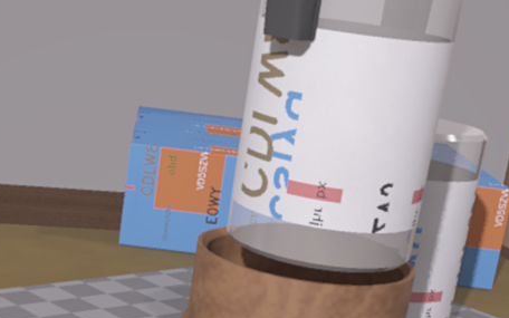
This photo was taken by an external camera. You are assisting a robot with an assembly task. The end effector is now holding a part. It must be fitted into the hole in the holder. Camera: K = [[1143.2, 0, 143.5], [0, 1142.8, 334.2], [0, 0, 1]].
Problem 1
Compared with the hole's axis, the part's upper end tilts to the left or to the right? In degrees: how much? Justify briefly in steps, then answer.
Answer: Lower end at (316, 246)
50 mm back along its center line: (343, 96)
If it were straight, that would be at (342, 95)
The difference has a component of 0.6 px to the right
At about 3.15 px/mm, that's 0.6 / 3.15 = 0.2 mm
Its upper end leans asin(0.2 / 50) = 0° that way
=> 0 deg
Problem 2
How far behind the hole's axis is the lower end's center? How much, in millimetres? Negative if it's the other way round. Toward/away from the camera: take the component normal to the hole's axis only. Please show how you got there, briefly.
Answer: Lower end at (316, 246), hole at (305, 253)
Gap along the axis ≈ 4.8 mm
Pushed straight in, it lands at (314, 259)
Its miss has a component of 4.5 px toward the viewer
Scale that way ≈ 0.7 px/mm
Offset = 4.5 / 0.7 = 6.4 mm
=> -6.4
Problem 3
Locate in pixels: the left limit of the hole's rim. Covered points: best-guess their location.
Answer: (208, 238)
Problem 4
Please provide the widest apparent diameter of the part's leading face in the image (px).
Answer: 172
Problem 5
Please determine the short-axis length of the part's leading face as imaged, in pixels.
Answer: 41
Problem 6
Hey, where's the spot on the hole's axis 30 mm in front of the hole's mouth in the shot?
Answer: (320, 167)
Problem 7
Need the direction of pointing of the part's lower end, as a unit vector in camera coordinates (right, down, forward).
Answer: [-0.12, 0.93, 0.34]
